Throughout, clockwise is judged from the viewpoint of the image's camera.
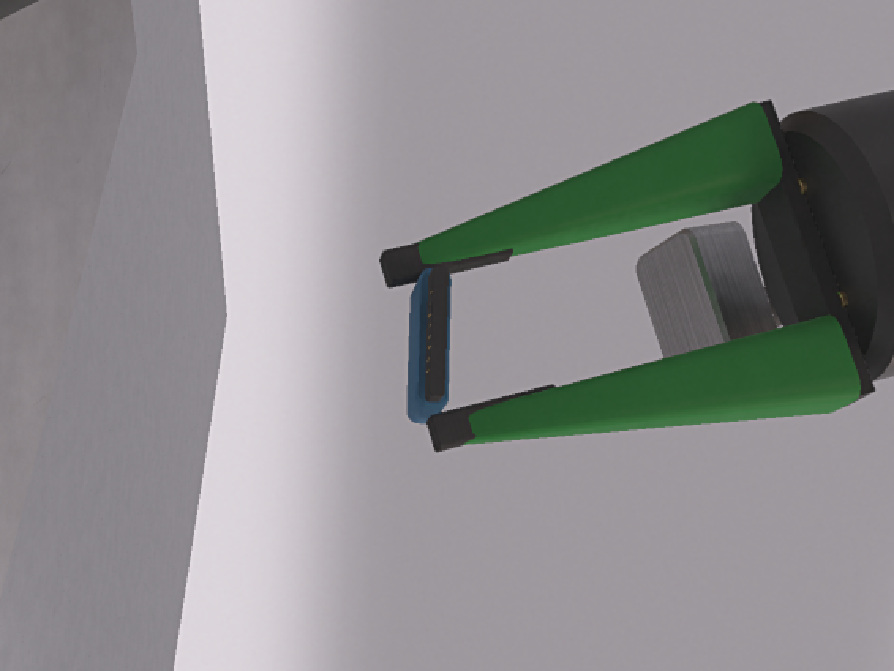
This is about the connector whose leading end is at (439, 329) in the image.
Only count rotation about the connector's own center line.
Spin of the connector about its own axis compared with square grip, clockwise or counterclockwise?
Clockwise

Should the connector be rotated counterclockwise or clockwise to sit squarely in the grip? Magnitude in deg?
Counterclockwise, 18°
